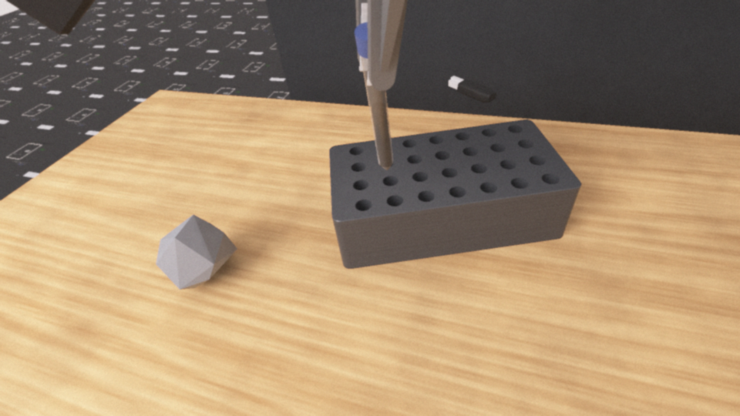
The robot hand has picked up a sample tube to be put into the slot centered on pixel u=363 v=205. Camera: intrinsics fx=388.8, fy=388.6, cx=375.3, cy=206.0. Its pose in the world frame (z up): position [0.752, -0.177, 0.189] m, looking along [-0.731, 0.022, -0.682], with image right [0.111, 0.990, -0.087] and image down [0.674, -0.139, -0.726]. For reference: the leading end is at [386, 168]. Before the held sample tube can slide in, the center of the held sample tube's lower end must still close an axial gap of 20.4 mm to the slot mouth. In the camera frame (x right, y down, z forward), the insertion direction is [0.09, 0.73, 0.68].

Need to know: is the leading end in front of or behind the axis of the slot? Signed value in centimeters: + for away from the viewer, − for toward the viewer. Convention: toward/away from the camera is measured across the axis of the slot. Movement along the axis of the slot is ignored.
0.77
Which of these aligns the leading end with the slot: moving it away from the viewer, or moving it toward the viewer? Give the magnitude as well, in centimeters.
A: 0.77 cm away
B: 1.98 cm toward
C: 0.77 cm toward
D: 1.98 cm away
C
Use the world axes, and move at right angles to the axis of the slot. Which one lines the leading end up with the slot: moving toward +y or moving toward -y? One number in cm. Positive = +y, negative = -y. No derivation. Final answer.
-1.71
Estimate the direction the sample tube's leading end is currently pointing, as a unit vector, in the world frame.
[-0.32, 0.05, -0.95]
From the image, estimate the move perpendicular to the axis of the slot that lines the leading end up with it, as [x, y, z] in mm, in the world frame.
[7.1, -17.1, 0.0]
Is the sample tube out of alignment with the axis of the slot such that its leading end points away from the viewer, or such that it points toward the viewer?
away
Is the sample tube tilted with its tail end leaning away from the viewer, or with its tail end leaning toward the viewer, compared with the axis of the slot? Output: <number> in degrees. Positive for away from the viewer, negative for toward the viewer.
-19
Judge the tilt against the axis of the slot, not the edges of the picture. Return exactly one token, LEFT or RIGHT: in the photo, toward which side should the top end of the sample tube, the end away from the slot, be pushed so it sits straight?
RIGHT
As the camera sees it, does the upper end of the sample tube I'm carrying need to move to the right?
Yes
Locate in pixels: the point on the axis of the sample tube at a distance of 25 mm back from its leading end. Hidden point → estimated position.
[383, 143]
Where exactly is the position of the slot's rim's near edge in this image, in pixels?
[363, 210]
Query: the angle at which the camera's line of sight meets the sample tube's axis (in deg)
34
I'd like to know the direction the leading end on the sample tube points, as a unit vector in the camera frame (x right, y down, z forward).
[0.10, 0.46, 0.88]
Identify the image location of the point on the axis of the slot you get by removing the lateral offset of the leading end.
[359, 179]
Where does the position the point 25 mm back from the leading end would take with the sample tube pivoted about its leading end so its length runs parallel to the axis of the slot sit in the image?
[383, 133]
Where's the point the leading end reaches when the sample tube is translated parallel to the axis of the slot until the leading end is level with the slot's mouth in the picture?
[389, 193]
